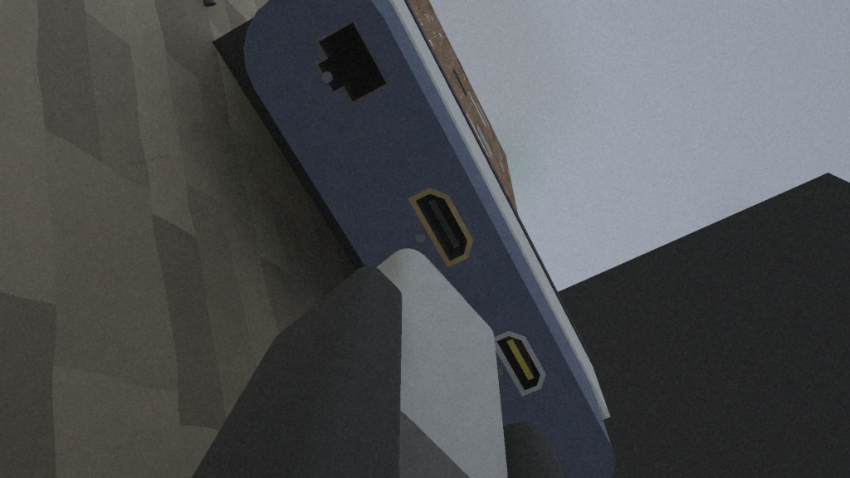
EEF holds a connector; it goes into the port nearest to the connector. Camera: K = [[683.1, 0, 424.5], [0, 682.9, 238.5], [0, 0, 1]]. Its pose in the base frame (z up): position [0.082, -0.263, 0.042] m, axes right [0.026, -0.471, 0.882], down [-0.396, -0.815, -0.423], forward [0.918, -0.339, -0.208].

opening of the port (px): (444, 225)
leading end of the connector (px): (433, 284)
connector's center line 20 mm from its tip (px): (428, 346)
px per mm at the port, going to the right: 5.0
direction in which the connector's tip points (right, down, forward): [0.05, -0.36, 0.93]
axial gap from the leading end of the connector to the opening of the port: 28.3 mm
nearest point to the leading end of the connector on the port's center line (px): (444, 292)
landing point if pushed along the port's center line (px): (435, 218)

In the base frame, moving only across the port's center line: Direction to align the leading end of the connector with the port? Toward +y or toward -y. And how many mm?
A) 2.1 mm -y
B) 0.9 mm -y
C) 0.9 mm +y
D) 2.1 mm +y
A

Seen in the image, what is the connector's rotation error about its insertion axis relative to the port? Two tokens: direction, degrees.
anticlockwise 13.1

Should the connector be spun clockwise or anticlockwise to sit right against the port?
clockwise

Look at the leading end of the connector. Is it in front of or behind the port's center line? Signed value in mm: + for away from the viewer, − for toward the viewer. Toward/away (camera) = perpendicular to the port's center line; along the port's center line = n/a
-1.5

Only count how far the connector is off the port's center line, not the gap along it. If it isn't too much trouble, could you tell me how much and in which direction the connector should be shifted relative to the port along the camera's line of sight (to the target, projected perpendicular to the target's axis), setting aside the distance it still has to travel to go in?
1.5 mm away from the camera

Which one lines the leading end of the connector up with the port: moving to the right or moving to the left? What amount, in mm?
1.7 mm right

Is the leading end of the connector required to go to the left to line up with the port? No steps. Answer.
no

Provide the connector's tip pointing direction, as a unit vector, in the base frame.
[1.00, -0.05, 0.00]

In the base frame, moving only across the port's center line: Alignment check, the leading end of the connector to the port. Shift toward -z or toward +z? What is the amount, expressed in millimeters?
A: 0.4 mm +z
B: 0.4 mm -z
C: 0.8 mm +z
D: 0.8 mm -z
C

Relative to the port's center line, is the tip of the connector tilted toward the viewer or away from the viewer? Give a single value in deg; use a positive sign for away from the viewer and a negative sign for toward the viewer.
2.5

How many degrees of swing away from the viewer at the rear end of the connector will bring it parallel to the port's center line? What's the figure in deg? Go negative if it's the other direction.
2.5

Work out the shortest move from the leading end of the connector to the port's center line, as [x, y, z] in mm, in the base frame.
[0.0, -2.1, 0.8]

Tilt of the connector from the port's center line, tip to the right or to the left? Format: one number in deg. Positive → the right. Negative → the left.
1.2
